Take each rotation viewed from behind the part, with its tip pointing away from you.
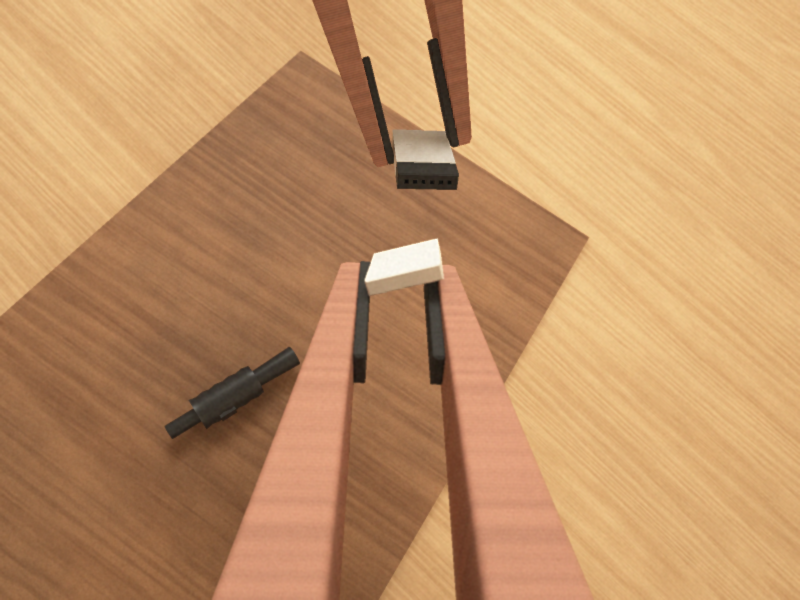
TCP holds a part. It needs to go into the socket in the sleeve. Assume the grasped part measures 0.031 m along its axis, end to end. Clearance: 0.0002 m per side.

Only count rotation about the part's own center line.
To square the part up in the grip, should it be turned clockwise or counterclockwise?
Clockwise

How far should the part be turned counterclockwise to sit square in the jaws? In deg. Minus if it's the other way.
-16
